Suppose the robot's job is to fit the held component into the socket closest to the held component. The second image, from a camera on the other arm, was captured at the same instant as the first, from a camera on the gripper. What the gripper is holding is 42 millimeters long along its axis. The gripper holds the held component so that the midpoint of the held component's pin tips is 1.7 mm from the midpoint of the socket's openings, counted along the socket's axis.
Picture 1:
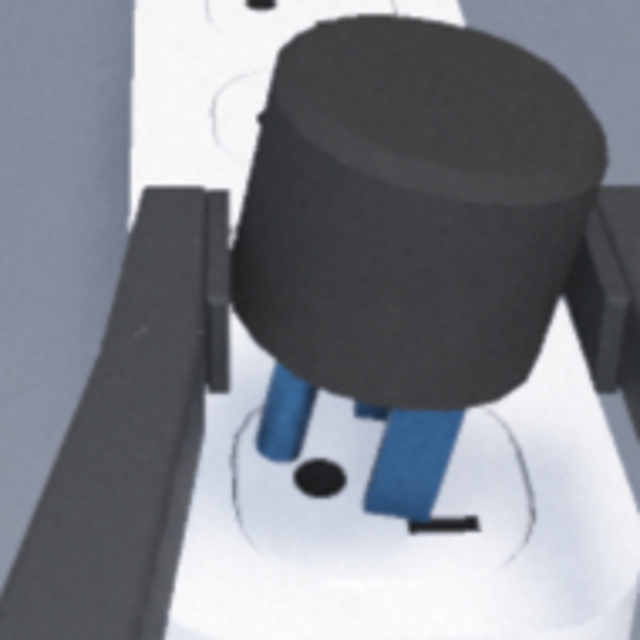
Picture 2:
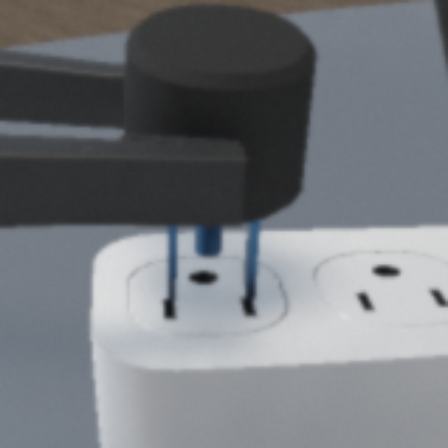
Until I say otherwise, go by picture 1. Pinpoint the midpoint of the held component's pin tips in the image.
x=336, y=457
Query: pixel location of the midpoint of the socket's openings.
x=380, y=476
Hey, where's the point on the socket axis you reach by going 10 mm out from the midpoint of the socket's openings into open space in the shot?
x=385, y=398
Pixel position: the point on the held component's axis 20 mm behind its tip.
x=384, y=295
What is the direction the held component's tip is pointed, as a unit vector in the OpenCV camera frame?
[-0.19, 0.87, 0.45]
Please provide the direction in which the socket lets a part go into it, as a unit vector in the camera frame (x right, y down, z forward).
[0.00, 0.88, 0.48]
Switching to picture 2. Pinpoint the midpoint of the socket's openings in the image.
x=206, y=293
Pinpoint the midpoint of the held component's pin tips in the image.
x=209, y=272
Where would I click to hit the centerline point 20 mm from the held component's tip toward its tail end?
x=213, y=168
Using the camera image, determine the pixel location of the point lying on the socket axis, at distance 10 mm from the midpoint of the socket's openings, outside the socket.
x=206, y=237
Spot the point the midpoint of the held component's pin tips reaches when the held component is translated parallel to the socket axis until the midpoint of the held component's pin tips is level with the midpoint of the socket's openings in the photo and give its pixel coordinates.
x=209, y=281
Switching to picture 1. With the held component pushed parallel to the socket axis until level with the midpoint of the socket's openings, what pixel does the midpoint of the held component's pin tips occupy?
x=336, y=471
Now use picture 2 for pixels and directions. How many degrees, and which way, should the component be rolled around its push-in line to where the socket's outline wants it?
3° counterclockwise.
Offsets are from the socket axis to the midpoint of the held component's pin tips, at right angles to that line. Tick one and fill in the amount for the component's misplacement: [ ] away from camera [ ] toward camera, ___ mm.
Away from camera, 4 mm
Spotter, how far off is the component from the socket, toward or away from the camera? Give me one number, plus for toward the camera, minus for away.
-4 mm
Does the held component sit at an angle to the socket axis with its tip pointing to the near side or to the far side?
far side
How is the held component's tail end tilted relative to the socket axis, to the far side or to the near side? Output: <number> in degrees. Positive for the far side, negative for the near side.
-11
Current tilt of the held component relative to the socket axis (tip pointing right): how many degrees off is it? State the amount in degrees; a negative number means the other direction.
-2
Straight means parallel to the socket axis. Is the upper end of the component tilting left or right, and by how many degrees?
Right, 2 degrees
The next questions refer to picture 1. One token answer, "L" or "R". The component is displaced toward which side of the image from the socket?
L
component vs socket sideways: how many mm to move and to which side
4 mm, right
